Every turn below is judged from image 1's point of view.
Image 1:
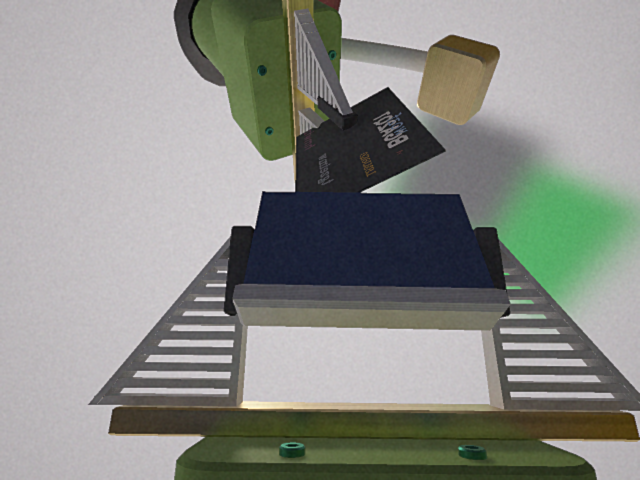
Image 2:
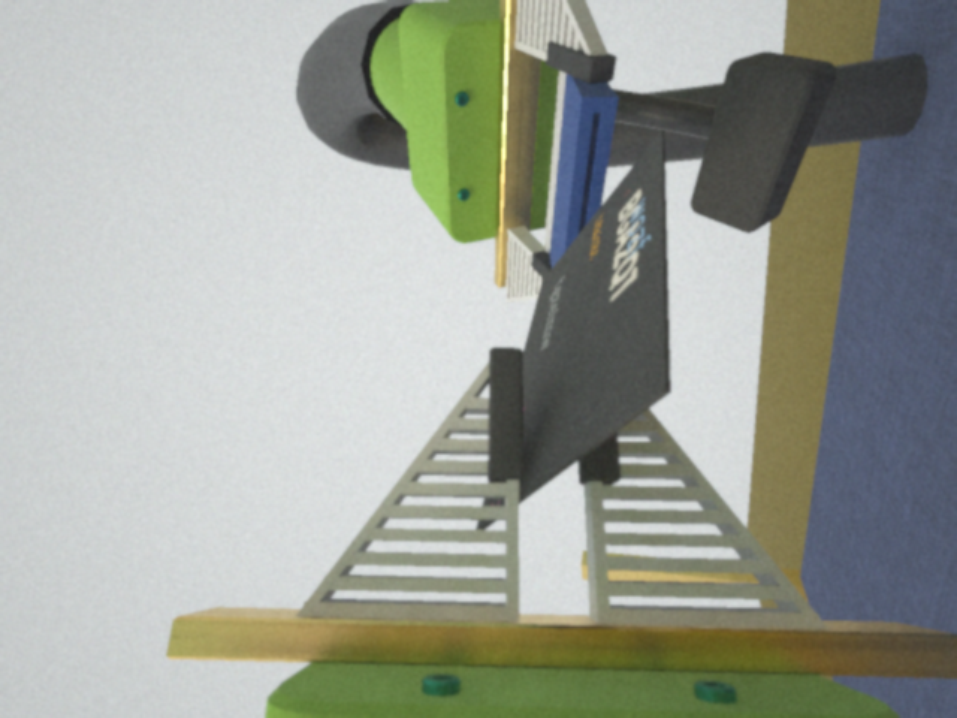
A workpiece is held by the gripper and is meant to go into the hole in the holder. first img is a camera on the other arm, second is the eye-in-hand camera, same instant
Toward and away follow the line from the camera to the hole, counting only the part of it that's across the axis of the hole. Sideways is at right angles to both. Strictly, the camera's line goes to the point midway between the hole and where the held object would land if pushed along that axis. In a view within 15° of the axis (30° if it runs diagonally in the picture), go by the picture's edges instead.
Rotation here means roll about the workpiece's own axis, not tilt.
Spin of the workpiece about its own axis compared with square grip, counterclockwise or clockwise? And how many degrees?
27° counterclockwise
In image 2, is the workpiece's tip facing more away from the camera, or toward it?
Away
